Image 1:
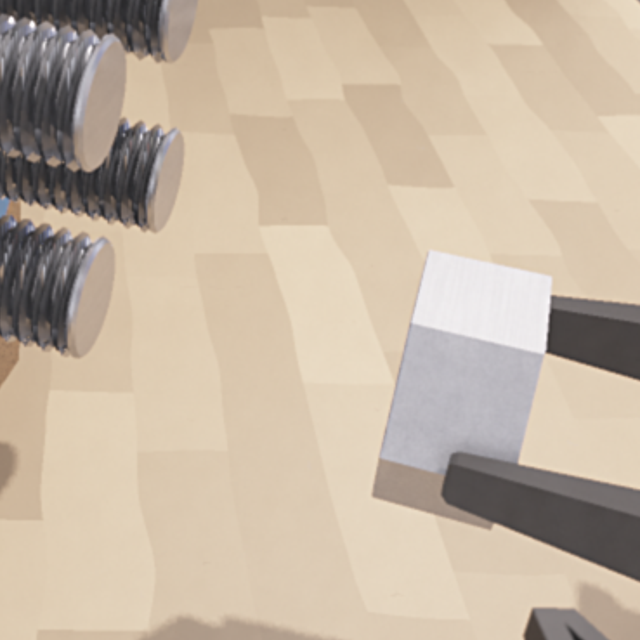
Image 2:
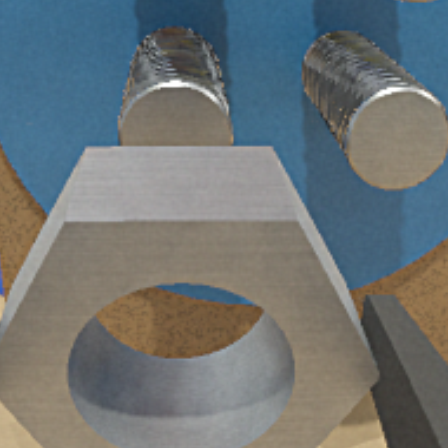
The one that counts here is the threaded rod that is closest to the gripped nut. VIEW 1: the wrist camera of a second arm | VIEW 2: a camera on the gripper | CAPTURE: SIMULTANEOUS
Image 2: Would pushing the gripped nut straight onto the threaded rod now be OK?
Yes. It's lined up and straight, so guide it straight on.

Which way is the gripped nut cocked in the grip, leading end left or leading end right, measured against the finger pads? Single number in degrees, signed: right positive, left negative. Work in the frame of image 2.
0
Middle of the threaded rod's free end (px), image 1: (96, 299)
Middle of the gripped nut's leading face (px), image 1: (399, 374)
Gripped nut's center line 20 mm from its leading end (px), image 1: (518, 404)
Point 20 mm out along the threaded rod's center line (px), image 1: (199, 325)
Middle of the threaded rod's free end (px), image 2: (175, 137)
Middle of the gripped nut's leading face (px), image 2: (179, 283)
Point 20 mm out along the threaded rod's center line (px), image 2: (175, 176)
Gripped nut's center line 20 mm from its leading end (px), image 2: (181, 378)
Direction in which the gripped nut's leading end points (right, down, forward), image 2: [-0.02, -0.49, 0.87]
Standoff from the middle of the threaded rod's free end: 55.9 mm
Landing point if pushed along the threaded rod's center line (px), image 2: (176, 138)
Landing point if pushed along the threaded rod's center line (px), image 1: (96, 299)
